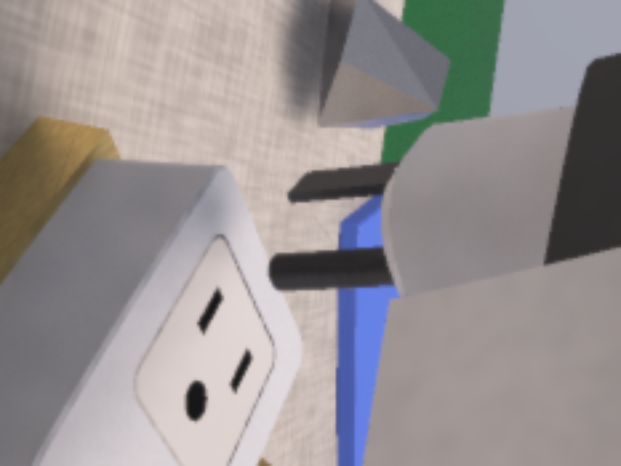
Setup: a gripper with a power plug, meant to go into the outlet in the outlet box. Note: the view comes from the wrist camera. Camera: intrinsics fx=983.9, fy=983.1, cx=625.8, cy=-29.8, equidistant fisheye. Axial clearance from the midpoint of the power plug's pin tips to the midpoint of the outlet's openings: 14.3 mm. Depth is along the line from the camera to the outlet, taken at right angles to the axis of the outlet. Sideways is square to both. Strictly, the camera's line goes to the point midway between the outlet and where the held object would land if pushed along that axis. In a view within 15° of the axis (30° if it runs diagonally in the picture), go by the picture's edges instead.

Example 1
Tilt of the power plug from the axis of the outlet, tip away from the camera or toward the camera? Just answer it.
away
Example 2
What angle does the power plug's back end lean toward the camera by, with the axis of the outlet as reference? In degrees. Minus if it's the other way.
+6
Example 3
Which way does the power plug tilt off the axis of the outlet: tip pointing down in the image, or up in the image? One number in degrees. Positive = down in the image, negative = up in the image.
+6
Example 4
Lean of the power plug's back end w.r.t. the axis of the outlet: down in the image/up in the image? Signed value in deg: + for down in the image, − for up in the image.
-6
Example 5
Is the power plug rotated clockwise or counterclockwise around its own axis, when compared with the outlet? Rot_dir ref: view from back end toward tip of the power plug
clockwise
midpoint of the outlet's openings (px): [212, 368]
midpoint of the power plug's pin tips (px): [296, 249]
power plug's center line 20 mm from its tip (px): [436, 238]
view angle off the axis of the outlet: 59°
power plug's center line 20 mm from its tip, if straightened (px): [442, 257]
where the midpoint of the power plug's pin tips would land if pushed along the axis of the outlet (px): [202, 241]
